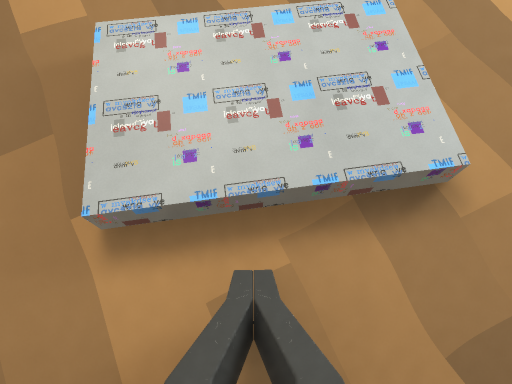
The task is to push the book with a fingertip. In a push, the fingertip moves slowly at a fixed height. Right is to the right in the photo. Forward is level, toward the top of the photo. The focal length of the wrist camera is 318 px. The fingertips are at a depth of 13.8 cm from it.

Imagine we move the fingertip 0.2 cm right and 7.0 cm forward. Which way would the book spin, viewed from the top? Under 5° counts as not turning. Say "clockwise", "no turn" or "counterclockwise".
no turn

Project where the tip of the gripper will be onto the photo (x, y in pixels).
[257, 150]

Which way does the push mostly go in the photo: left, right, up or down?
up

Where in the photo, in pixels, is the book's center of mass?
[262, 98]
